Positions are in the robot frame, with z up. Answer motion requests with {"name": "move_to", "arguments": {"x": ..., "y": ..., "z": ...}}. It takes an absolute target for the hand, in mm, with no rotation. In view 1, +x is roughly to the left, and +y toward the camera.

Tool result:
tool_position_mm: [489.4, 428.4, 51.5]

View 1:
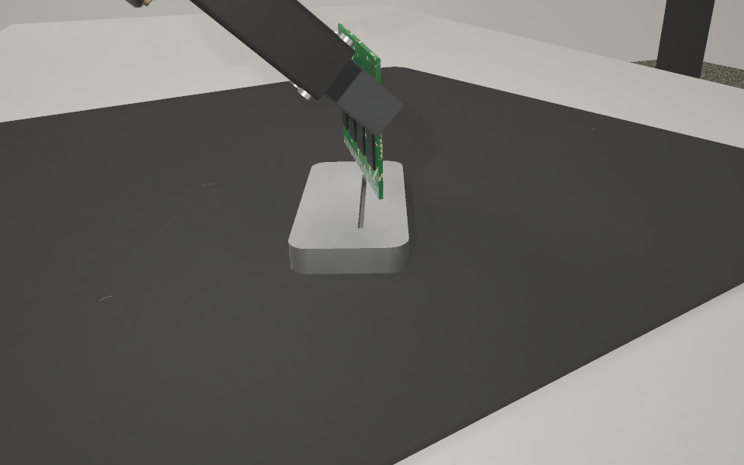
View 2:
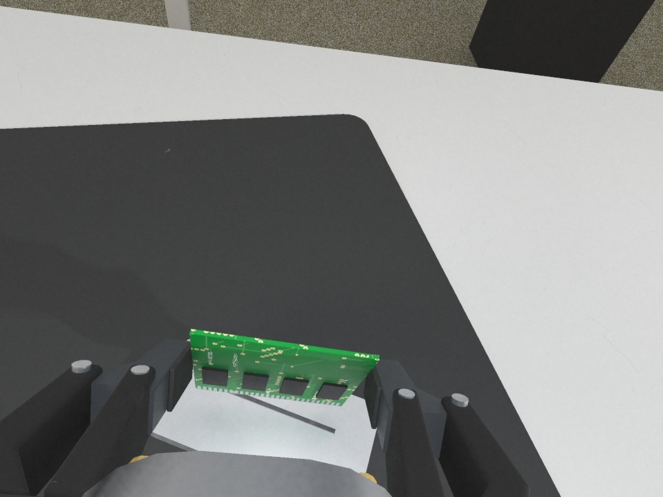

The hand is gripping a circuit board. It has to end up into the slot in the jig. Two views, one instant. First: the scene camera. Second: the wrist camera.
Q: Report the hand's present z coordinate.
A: 51.5 mm

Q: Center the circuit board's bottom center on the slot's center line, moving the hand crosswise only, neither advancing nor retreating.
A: {"name": "move_to", "arguments": {"x": 489.4, "y": 428.4, "z": 51.5}}

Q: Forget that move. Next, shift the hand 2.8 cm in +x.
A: {"name": "move_to", "arguments": {"x": 517.4, "y": 428.4, "z": 51.5}}
